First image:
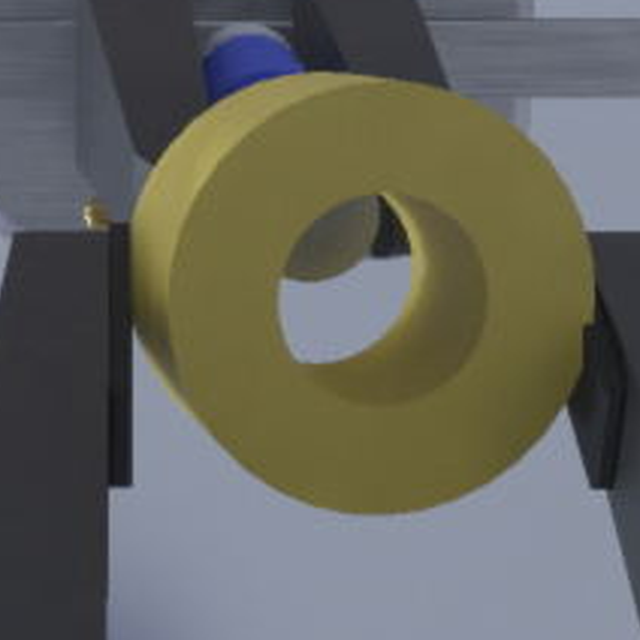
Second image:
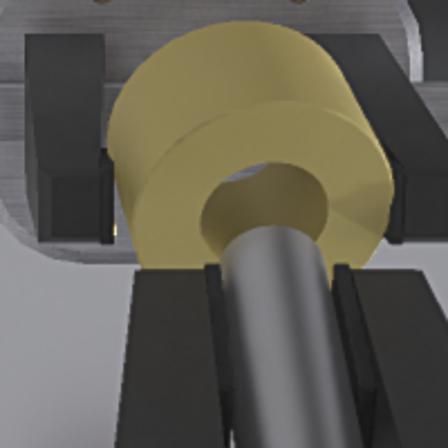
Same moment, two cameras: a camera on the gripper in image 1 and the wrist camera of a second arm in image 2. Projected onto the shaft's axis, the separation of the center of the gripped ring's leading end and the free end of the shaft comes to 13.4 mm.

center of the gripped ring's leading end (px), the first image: (318, 267)
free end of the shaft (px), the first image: (310, 215)
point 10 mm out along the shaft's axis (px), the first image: (321, 239)
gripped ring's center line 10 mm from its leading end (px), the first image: (353, 284)
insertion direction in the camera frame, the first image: [0.02, -0.14, 0.99]
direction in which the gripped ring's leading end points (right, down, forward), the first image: [-0.13, -0.06, 0.99]
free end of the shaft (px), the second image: (271, 272)
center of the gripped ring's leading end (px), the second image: (264, 217)
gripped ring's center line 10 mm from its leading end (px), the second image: (244, 167)
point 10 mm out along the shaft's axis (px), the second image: (263, 221)
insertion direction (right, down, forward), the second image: [0.00, 0.50, -0.86]
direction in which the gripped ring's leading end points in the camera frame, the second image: [0.15, 0.57, -0.81]
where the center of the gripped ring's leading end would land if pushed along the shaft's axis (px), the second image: (275, 284)
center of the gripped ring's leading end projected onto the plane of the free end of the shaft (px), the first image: (304, 233)

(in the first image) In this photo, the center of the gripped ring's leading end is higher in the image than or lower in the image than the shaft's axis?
lower

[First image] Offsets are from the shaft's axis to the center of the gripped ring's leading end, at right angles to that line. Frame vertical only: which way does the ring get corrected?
Toward the top

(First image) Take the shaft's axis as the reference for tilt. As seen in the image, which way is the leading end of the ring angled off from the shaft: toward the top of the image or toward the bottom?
bottom

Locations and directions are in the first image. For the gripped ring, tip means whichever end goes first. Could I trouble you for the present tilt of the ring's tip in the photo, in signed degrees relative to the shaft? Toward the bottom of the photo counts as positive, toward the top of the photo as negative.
+5°

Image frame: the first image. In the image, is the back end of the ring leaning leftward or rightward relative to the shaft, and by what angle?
Rightward, 9°

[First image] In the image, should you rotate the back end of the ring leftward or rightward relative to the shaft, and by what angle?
Leftward, 9°

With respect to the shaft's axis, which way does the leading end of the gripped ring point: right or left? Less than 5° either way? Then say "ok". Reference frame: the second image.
right

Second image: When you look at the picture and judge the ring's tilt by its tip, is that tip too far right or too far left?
The tip is too far right.
